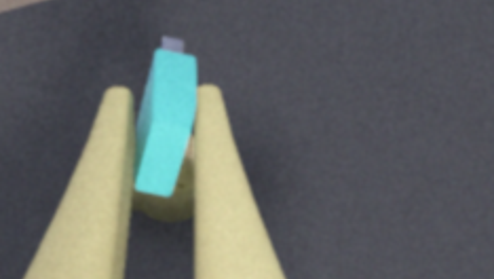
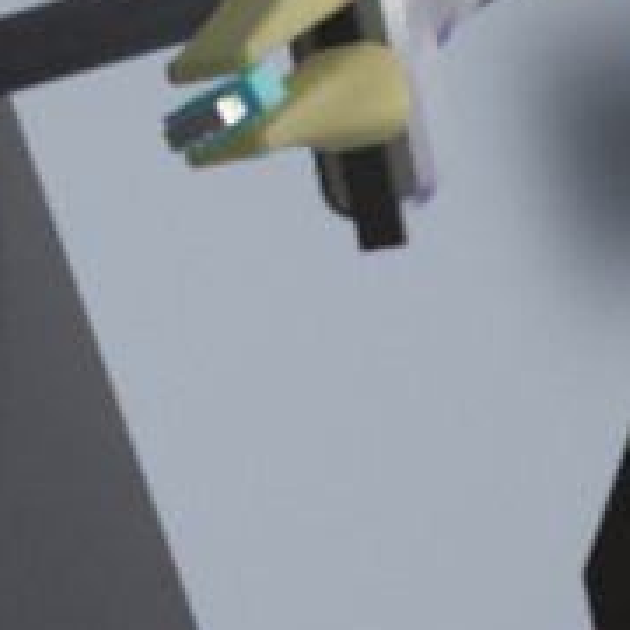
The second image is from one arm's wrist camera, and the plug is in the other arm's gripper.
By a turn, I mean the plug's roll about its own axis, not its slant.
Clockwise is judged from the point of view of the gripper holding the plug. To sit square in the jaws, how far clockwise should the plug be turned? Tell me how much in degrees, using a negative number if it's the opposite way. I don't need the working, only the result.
-15
